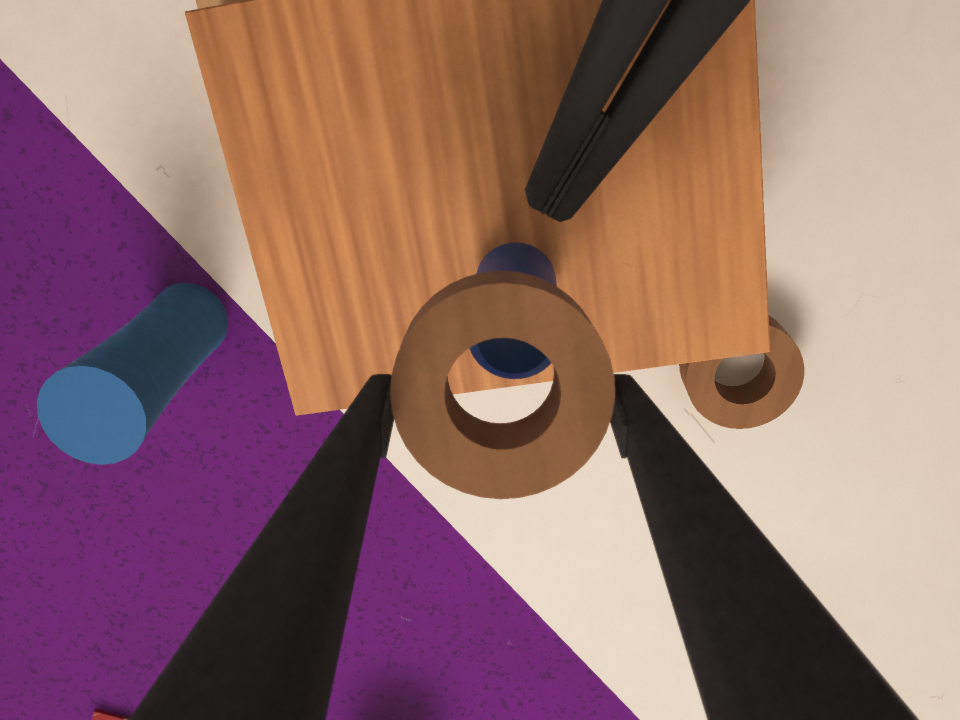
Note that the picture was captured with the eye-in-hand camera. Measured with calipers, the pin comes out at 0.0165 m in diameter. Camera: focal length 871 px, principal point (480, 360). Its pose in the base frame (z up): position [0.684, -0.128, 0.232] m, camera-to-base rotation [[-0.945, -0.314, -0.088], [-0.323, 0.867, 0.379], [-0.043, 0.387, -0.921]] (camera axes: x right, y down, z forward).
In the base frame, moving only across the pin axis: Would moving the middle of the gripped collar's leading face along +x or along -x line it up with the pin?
-x
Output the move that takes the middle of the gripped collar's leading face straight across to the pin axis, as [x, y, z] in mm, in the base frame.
[-1.0, -3.8, 0.0]
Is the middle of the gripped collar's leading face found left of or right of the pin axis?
Left
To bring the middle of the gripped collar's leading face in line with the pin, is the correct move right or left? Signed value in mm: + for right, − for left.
2.1
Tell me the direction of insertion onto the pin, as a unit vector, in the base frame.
[0.00, 0.00, -1.00]
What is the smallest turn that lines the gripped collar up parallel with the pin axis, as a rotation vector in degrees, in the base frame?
[-9, 0, 0]
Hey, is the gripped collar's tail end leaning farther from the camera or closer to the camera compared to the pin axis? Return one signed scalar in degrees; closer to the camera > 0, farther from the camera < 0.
9
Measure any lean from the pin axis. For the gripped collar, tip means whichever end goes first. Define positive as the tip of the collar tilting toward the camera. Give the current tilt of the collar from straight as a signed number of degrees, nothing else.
-9
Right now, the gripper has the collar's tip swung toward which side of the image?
Left
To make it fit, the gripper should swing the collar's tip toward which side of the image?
Right
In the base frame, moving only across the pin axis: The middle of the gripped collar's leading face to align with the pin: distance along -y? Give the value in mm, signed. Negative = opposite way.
3.8
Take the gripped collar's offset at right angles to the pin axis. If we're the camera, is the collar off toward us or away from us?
away from us
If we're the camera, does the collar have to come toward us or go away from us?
toward us
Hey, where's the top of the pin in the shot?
(514, 339)
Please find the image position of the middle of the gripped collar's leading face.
(500, 372)
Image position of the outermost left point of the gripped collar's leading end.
(398, 369)
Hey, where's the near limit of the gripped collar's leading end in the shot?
(503, 270)
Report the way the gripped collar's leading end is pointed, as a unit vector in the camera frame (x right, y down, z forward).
[0.00, -0.24, 0.97]
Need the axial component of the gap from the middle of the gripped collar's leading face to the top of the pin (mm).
6.7 mm
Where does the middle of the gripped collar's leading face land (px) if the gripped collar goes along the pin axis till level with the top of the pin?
(501, 356)
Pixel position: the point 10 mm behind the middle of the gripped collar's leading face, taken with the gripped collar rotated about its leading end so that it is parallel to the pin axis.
(499, 398)
